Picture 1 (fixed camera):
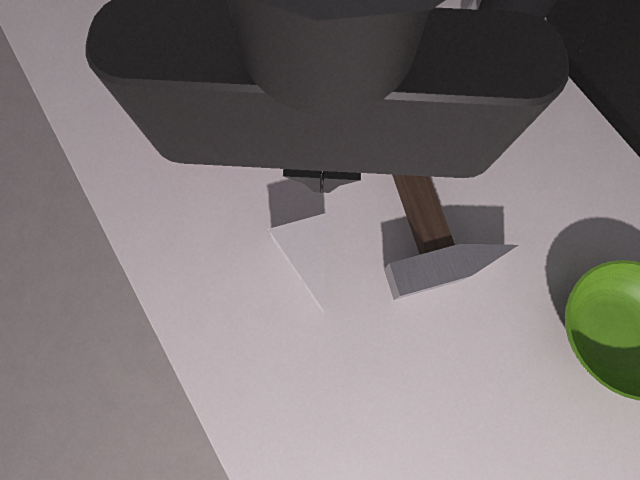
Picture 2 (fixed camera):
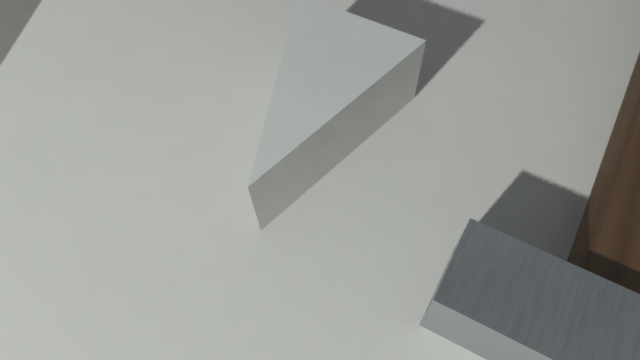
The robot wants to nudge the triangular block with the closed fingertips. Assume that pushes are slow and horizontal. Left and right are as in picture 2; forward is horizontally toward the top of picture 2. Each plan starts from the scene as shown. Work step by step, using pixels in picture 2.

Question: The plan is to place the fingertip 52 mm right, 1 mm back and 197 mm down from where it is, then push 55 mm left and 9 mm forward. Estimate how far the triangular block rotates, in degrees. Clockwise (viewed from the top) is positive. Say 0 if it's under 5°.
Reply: Center of mass: (327, 96)
Path: (467, 139) to (333, 123)
Looking along the push, its line passes 4 mm left of the center of mass.
That leaves almost no lever to turn it.
Answer: 0

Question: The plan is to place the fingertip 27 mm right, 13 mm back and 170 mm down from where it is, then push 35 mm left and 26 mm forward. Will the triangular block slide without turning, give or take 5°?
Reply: Center of mass: (327, 96)
Path: (415, 128) to (319, 72)
The line of the push goes through the center of mass.
That leaves almost no lever to turn it.
Answer: Yes.

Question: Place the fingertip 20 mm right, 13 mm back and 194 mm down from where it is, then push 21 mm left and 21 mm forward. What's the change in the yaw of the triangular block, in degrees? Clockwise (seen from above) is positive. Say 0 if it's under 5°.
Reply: Center of mass: (327, 96)
Path: (391, 162) to (339, 119)
Looking along the push, its line passes 1 mm right of the center of mass.
That leaves almost no lever to turn it.
Answer: 0
